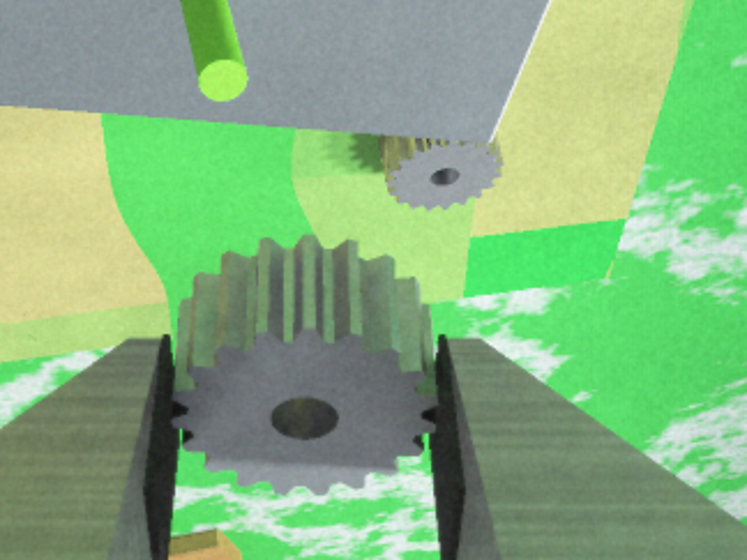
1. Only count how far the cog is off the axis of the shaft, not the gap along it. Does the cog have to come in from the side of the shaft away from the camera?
No
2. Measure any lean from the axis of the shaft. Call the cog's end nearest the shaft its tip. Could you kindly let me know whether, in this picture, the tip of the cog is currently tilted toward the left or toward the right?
The tip is tilted toward the right.
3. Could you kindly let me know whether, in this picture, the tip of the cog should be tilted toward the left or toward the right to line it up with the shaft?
The tip should be tilted toward the left.
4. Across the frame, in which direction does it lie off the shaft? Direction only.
right
